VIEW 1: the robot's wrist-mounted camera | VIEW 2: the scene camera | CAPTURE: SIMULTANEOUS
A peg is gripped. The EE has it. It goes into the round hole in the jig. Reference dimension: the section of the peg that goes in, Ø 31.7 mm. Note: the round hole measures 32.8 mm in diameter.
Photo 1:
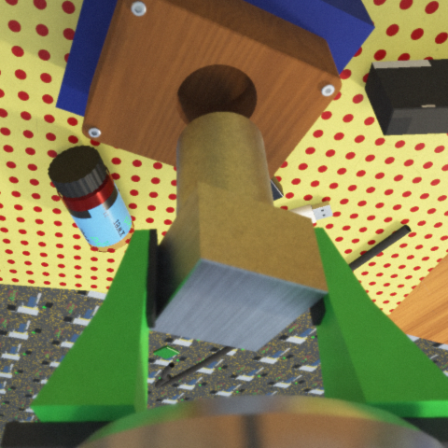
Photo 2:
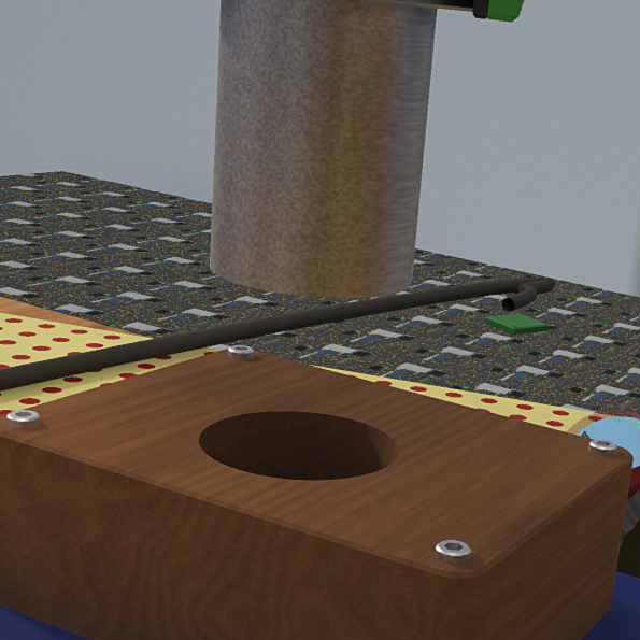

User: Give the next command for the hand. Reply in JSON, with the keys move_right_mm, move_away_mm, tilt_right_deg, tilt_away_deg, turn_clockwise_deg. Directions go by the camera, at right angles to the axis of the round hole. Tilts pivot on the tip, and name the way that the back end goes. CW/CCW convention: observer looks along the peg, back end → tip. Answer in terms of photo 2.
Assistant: {"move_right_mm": -0.1, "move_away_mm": 0.2, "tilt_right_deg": 0, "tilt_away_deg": 0, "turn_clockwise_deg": 0}
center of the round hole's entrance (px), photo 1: [216, 101]
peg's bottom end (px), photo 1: [219, 148]
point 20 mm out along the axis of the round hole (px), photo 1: [218, 133]
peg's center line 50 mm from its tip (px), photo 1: [228, 256]
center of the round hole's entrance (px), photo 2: [300, 443]
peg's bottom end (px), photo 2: [312, 273]
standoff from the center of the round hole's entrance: 29.1 mm
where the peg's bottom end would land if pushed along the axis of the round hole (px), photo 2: [300, 443]
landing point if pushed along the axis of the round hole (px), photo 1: [216, 101]
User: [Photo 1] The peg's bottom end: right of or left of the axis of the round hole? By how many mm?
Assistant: left, 0.1 mm
